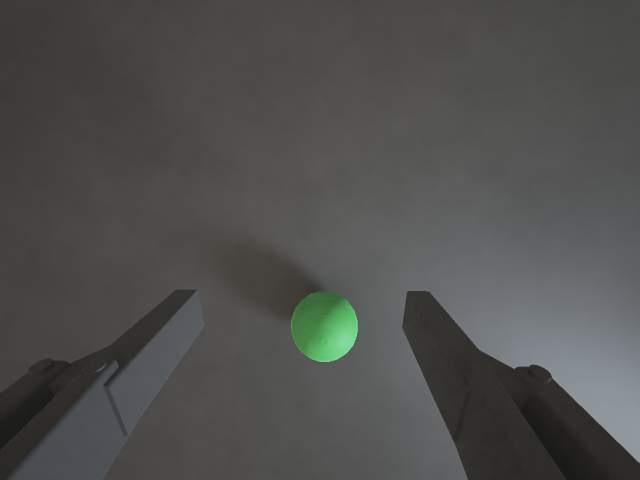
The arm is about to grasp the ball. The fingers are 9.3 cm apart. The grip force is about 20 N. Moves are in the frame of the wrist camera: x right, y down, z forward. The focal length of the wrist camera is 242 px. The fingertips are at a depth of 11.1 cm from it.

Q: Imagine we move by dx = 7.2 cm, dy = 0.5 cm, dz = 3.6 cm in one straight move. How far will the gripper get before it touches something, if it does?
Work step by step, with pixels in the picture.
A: Path of the gripper's tip: (302, 309) to (425, 300)
Height above the table: 6.7 cm to 3.0 cm
After 5.8 cm, a finger hits the ball at (314, 316).
Answer: About 5.8 cm

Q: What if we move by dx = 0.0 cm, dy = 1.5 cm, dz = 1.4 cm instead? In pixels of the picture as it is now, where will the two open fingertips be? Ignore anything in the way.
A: (214, 330) and (395, 332)

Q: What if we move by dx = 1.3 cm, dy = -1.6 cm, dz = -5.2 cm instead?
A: (153, 302) and (535, 306)

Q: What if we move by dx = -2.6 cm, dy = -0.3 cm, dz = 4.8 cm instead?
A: (197, 283) and (338, 284)

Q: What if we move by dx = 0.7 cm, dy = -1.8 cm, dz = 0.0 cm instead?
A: (215, 268) and (419, 269)
